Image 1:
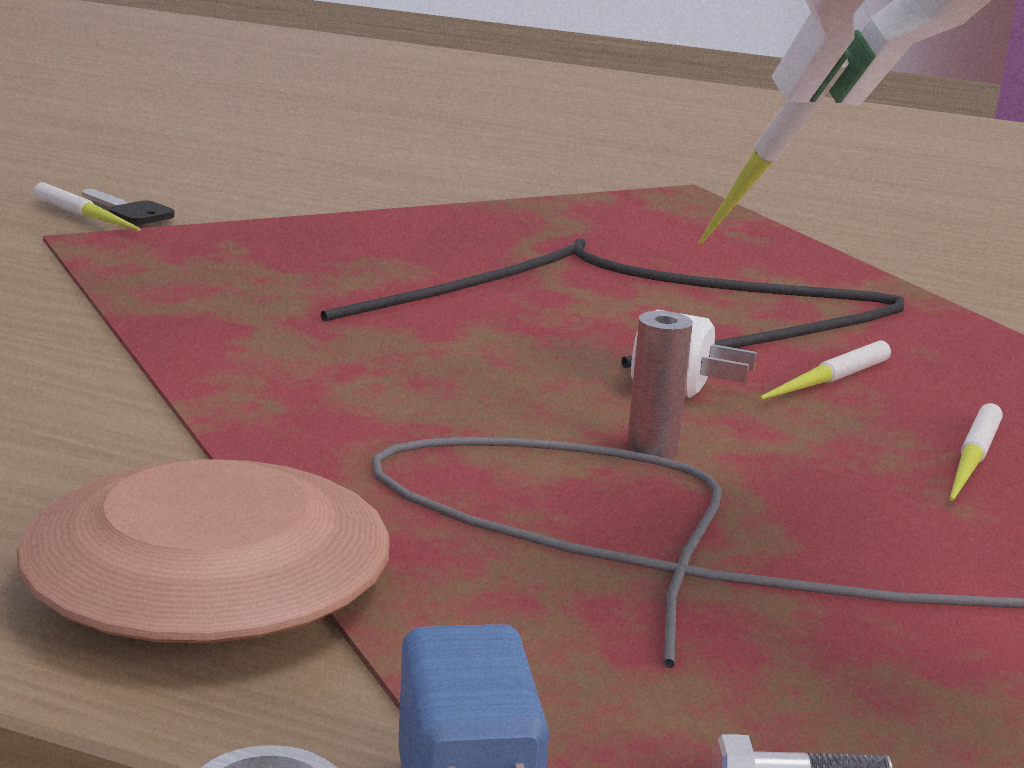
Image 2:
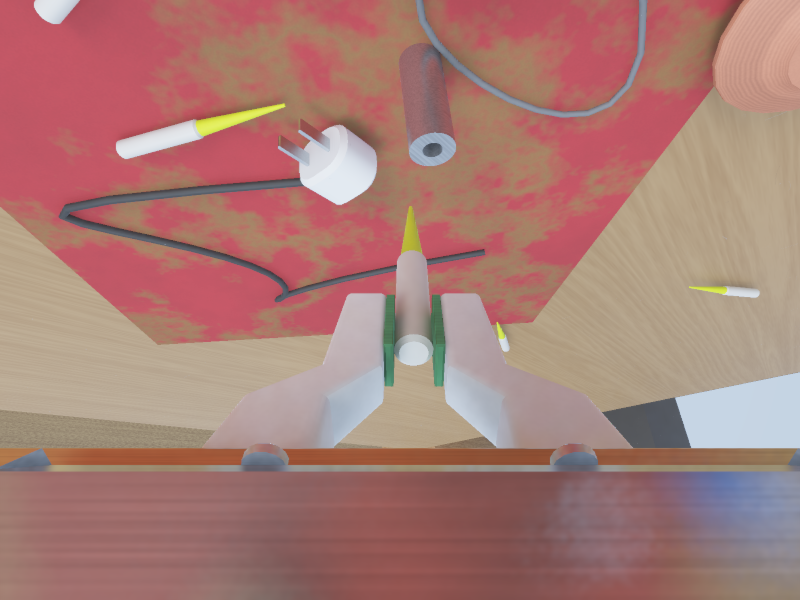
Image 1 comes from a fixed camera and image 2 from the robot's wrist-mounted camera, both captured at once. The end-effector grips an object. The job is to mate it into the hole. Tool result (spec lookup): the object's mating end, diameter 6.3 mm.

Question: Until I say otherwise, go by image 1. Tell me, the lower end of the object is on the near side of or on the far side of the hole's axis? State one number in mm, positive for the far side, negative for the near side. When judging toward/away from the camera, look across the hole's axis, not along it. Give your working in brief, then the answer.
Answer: Image 1: tip at (700, 242), hole at (665, 319)
Image 2: tip at (410, 207), hole at (432, 150)
Let g be the gap along the axis, d the offset away from image 1's camera, and s the offset to the right in image 1
s ≈ 7.8 mm
In image 1 it looks 24.0 mm out along the axis: 0.94 g + 0.33 d = 24.0
In image 2 it looks -9.6 mm across the axis (right is positive): -0.74 d - 0.68 s = -9.6
Solving: g = 23.5 mm, d = 5.8 mm
=> 5.8
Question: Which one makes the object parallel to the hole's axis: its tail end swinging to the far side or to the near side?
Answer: far side
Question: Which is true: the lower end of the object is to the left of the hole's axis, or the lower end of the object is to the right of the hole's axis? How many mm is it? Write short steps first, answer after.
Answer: Tip at (700, 242), hole at (665, 319)
Gap along the axis ≈ 23.4 mm
Pushed straight in, it lands at (692, 316)
Its miss has a component of 25.9 px right
Scale that way ≈ 3.32 px/mm
Offset = 25.9 / 3.32 = 7.8 mm
=> right, 7.8 mm
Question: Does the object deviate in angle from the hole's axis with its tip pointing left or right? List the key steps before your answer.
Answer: Tip at (700, 242)
50 mm back along its center line: (787, 122)
If it were straight, that would be at (719, 74)
The difference has a component of 71.9 px right
At about 3.59 px/mm, that's 71.9 / 3.59 = 20.0 mm
Its tail end leans asin(20.0 / 50) = 24° that way, so its tip points left
=> left
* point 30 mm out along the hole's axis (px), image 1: (675, 223)
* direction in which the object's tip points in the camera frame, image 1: [-0.40, 0.59, 0.70]
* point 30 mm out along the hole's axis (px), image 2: (443, 223)
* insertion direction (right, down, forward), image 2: [-0.09, -0.91, 0.41]
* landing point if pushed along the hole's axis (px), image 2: (404, 151)
